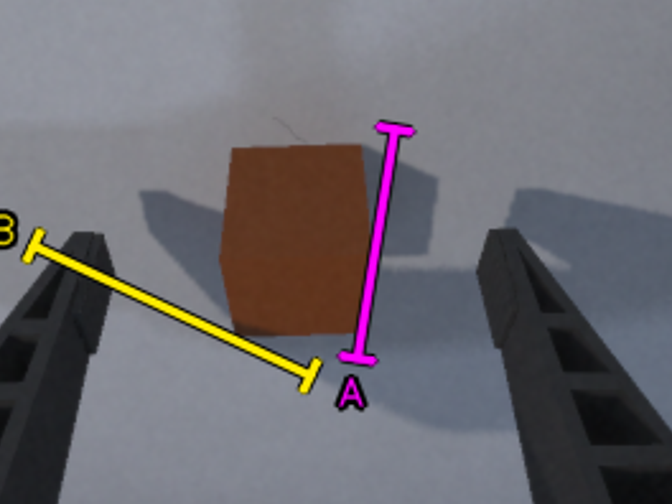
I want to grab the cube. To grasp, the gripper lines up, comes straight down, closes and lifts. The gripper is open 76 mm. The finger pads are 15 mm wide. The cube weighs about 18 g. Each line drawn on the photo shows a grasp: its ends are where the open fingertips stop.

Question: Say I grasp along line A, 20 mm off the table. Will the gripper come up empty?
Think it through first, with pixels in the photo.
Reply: Open fingertips: [357, 358] and [395, 129]
Way in: clear.
The fingers overlap it by 7 mm from their tips.
Width at the pads: 27 mm
Once gripped, the pads press on it head-on.
Weight: about 18 g
Center of mass: [299, 239], 12 mm horizontally from the middle of where it's gripped
The pads can hold that.
Answer: No.
